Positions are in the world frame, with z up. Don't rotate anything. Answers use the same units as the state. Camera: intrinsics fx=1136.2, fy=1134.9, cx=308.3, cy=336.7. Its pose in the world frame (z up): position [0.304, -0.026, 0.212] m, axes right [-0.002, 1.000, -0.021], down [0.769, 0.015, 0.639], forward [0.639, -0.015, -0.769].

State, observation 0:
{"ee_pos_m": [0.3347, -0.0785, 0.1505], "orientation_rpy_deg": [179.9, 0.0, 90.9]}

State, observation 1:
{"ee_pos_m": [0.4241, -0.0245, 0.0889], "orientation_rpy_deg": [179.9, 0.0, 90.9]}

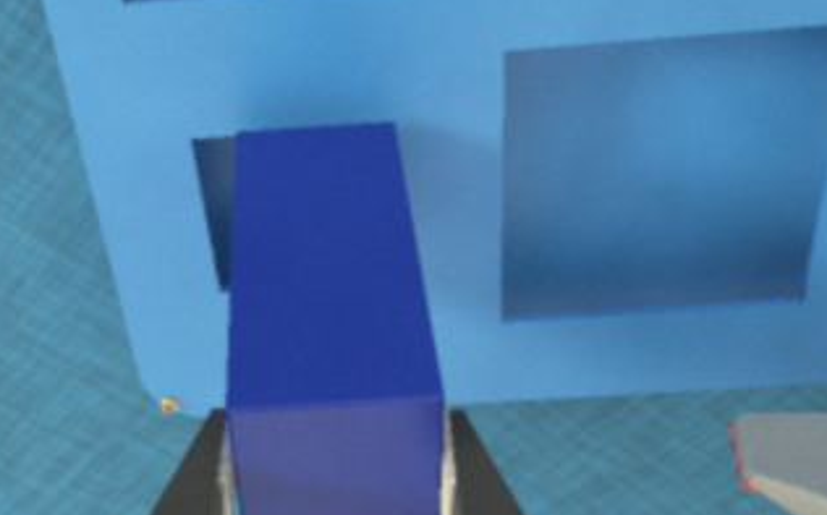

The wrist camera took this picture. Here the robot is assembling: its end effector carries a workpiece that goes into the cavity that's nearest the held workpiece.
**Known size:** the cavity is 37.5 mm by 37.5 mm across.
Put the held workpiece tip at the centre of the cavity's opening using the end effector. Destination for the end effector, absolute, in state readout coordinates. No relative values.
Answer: [0.4315, -0.0288, 0.0853]
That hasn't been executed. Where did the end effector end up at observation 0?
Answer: [0.3347, -0.0785, 0.1505]
